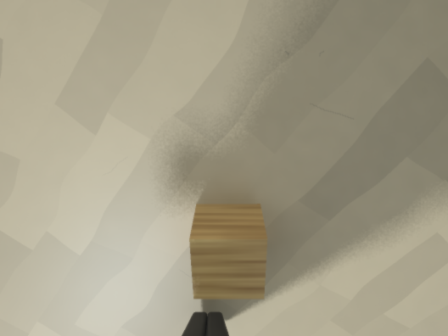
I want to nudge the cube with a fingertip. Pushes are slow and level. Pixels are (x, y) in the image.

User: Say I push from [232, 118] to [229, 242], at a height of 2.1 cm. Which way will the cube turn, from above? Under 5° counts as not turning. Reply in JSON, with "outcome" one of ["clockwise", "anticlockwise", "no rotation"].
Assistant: {"outcome": "no rotation"}
